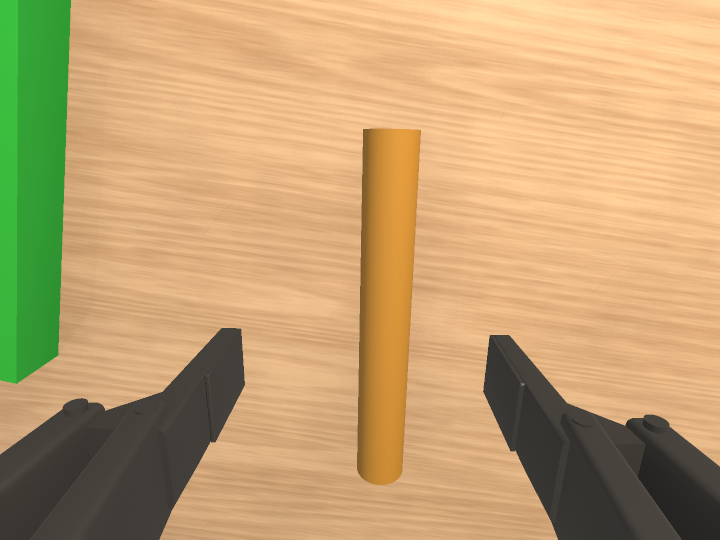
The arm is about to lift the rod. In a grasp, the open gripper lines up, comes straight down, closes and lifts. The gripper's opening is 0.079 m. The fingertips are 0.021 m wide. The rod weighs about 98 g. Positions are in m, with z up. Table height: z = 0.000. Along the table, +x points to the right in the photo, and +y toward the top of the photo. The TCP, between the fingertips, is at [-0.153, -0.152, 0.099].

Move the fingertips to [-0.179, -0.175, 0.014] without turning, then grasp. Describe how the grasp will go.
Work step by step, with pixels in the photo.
Open fingertips: [244, 318] and [391, 322]
Their height above the table: 0.014 m
Way in: a finger hits the rod at [392, 350].
Answer: A finger hits the rod on the way in.

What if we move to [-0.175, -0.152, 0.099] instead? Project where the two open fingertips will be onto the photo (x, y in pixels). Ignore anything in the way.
[176, 356] and [418, 363]

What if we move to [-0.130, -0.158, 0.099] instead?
[315, 375] and [556, 381]
